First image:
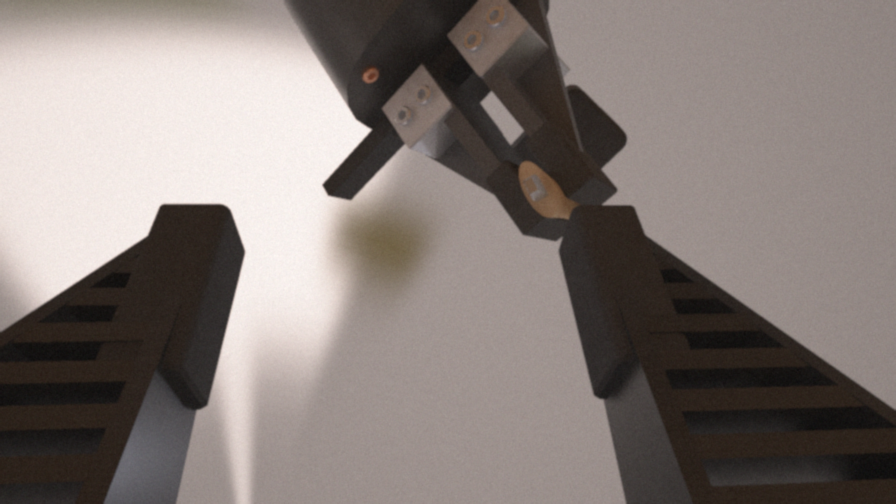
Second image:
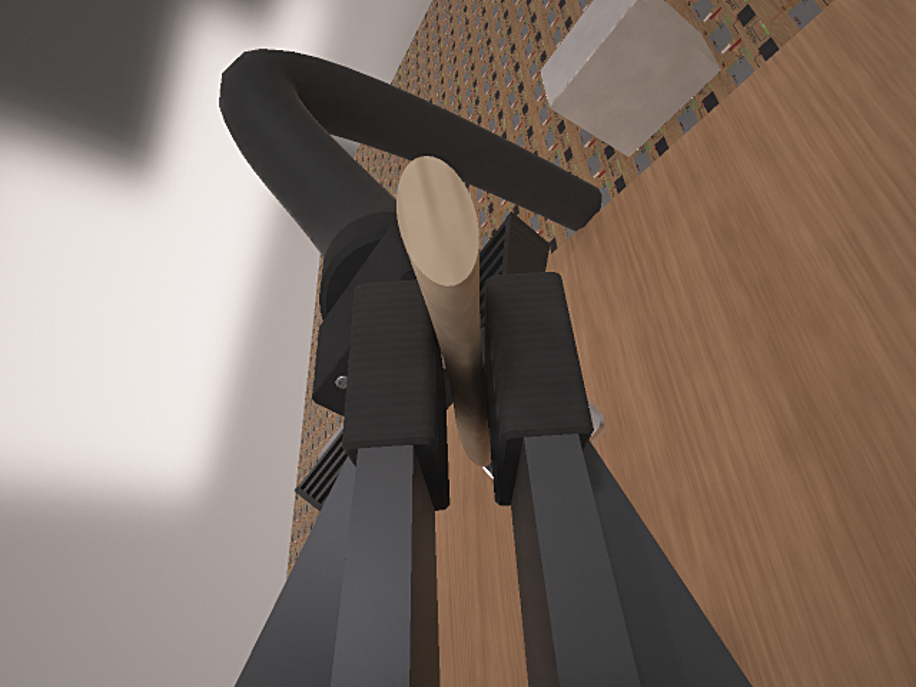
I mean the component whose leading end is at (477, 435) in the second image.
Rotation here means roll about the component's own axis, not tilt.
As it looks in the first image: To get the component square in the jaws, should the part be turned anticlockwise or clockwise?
anticlockwise
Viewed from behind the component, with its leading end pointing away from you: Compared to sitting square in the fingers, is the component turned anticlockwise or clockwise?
anticlockwise
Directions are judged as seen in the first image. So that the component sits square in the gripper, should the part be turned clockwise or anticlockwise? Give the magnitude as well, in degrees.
9° anticlockwise
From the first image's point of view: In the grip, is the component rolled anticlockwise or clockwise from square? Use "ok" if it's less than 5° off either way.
clockwise
